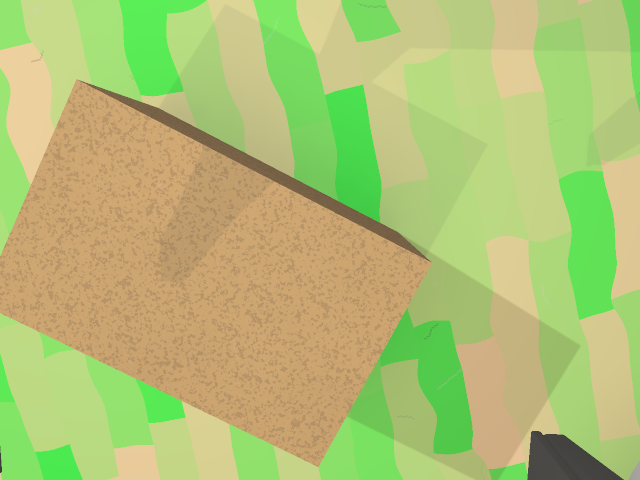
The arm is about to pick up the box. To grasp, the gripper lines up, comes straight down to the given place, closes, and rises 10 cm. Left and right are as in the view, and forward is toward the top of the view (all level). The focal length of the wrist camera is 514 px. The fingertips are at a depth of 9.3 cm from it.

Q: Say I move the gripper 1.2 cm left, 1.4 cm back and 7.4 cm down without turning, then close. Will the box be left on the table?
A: Yes
